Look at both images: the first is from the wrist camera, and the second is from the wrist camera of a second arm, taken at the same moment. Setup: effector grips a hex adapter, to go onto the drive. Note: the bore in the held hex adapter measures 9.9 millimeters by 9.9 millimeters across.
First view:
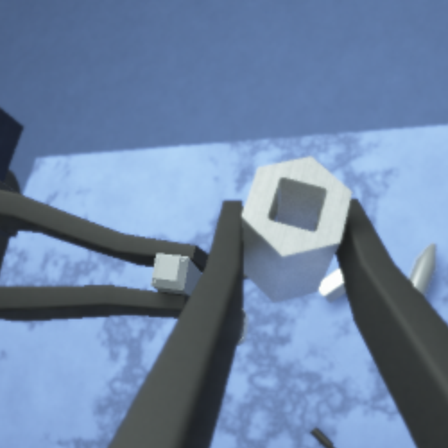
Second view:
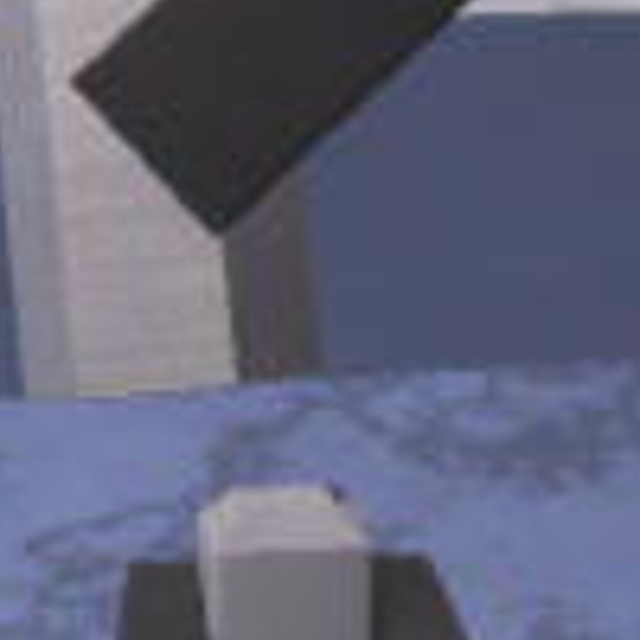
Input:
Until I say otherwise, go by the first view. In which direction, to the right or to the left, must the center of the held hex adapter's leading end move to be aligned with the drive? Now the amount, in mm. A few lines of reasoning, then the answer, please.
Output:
Leading end at x=285, y=262, drive at x=167, y=269
Gap along the axis ≈ 1.6 mm
Pushed straight on, it lands at x=286, y=264
Its miss has a component of 119.0 px to the right
Scale that way ≈ 3.79 px/mm
Offset = 119.0 / 3.79 = 31.4 mm
Answer: 31.4 mm left

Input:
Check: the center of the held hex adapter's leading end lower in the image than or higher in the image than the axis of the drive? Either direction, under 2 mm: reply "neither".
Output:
neither

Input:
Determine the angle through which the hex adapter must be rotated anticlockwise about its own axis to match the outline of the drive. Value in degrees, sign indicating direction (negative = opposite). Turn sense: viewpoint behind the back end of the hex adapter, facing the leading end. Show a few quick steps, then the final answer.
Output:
Across its leading end, its midline runs from x=249, y=252 to x=322, y=272
Matched to the drive, that would run from x=247, y=257 to x=323, y=266
So it's rolled about 10° clockwise
Answer: 10

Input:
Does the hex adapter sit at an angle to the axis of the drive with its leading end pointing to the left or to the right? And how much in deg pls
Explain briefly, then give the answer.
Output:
Leading end at x=285, y=262
30 mm back along its center line: x=296, y=213
If it were straight, that would be at x=276, y=222
The difference has a component of 19.6 px to the right
At about 4.96 px/mm, that's 19.6 / 4.96 = 4.0 mm
Its back end leans asin(4.0 / 30) = 8° that way, so its leading end points to the left
Answer: 8 deg left

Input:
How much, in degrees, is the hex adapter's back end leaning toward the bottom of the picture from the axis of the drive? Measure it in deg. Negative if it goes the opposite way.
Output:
-3

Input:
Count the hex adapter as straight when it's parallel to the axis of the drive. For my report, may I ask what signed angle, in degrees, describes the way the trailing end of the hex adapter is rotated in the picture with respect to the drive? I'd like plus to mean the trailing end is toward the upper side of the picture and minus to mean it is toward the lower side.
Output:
+3°
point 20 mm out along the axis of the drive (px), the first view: x=144, y=246
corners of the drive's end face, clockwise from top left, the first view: x=156, y=254, x=184, y=257, x=179, y=285, x=151, y=281
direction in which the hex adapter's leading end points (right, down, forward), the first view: [-0.01, 0.53, 0.85]
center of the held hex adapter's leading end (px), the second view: x=172, y=389
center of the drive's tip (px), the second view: x=283, y=497
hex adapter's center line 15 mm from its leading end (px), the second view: x=151, y=190
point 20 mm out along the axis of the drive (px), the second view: x=278, y=156
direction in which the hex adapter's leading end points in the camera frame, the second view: [0.11, 0.99, 0.04]
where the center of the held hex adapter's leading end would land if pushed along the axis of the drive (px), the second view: x=173, y=410
